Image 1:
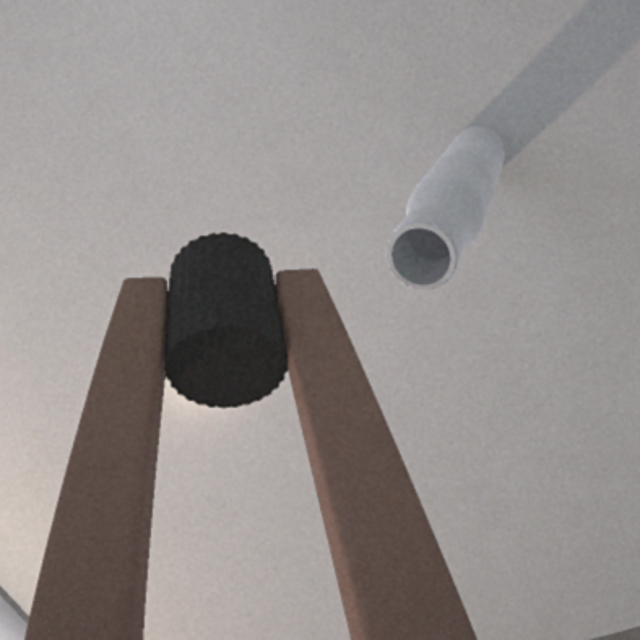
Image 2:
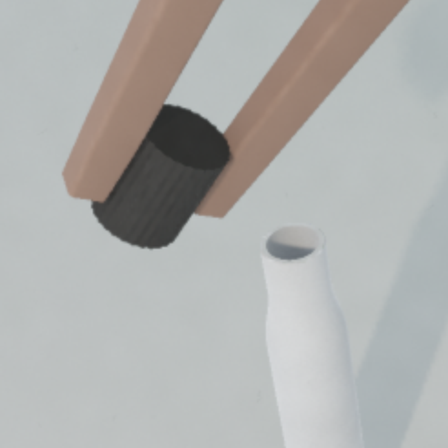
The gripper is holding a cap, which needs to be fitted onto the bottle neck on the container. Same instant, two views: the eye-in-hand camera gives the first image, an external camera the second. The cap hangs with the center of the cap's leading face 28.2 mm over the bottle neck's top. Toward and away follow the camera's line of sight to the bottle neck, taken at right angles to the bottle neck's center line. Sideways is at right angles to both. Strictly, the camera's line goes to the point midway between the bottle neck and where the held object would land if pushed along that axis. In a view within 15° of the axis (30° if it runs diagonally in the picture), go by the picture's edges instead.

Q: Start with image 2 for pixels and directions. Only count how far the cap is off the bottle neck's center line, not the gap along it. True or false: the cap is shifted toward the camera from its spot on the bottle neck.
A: True
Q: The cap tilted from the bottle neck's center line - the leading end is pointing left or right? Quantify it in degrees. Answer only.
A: 34° left
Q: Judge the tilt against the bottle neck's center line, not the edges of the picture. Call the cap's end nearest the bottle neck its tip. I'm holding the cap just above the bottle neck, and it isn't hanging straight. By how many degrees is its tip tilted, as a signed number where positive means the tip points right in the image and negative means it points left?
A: -34°
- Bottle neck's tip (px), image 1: (420, 257)
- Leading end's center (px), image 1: (221, 274)
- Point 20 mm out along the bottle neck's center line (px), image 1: (401, 291)
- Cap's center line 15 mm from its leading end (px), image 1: (223, 318)
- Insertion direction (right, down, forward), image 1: [0.46, -0.33, 0.82]
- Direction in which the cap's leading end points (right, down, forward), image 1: [-0.08, -0.56, 0.83]
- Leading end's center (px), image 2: (135, 215)
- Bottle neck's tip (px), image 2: (292, 242)
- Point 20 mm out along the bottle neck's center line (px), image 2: (284, 189)
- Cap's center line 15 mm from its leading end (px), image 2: (160, 176)
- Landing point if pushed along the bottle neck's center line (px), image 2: (154, 293)
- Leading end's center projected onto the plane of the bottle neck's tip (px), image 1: (274, 234)
